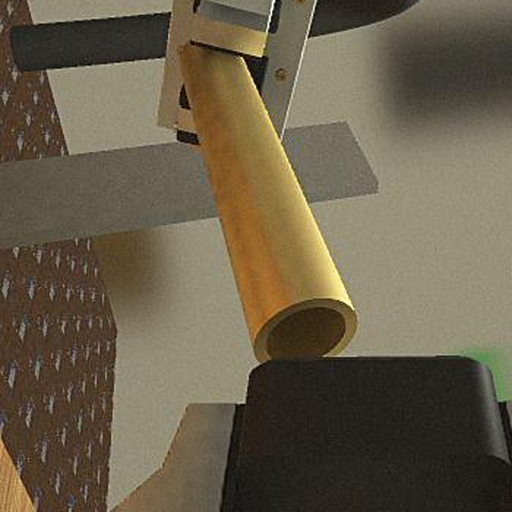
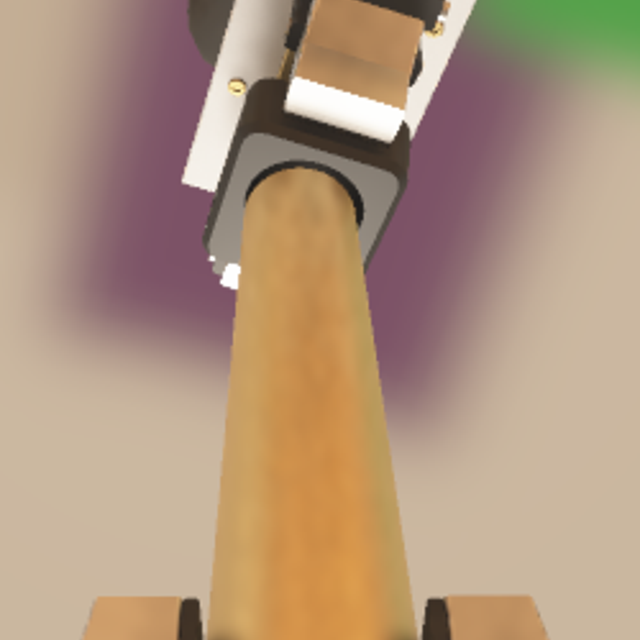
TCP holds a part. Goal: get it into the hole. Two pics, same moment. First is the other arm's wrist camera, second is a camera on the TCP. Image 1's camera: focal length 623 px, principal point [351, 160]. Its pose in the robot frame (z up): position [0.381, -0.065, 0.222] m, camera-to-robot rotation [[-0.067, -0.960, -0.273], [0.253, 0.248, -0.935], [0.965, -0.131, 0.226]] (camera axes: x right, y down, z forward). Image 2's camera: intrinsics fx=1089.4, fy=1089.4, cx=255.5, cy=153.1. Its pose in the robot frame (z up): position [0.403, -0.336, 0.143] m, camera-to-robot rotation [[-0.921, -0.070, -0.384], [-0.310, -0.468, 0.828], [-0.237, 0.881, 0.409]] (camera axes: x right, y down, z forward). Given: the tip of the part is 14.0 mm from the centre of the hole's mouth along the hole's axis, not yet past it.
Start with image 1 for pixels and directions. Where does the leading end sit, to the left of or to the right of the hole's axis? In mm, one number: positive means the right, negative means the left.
-9
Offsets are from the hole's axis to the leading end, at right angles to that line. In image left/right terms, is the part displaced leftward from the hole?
Yes
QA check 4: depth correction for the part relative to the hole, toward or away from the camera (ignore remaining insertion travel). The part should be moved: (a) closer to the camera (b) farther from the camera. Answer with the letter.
b
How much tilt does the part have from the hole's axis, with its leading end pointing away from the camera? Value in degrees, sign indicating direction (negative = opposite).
-3.1
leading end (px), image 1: [306, 336]
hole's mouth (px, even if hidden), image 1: [352, 408]
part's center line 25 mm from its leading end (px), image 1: [276, 250]
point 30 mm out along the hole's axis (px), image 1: [351, 278]
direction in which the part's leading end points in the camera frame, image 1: [0.33, 0.57, -0.76]
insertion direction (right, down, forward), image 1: [0.00, 0.63, -0.78]
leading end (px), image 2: [299, 220]
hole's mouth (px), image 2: [304, 207]
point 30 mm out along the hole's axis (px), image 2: [285, 313]
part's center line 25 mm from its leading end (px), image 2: [301, 280]
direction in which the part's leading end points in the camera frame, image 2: [0.03, -0.35, 0.94]
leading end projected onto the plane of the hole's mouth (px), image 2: [307, 173]
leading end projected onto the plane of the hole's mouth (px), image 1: [302, 403]
